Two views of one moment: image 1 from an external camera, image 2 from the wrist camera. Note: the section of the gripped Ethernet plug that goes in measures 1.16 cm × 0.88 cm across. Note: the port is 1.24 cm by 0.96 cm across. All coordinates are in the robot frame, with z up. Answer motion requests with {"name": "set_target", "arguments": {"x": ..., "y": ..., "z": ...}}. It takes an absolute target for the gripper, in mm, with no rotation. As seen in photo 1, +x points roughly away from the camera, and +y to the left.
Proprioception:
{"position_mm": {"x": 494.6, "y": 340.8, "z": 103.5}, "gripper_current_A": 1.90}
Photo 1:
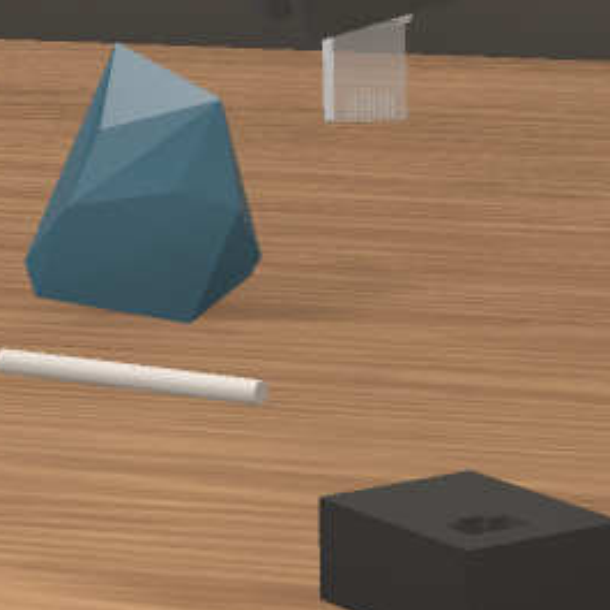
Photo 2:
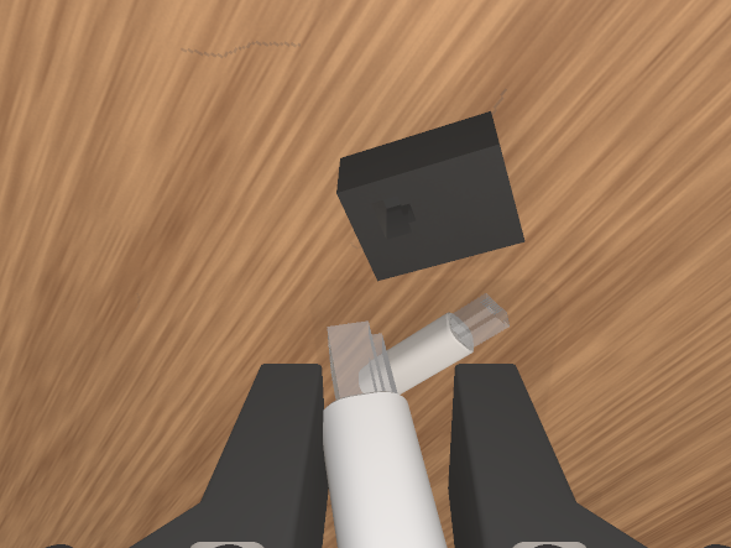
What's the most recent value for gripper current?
1.90 A
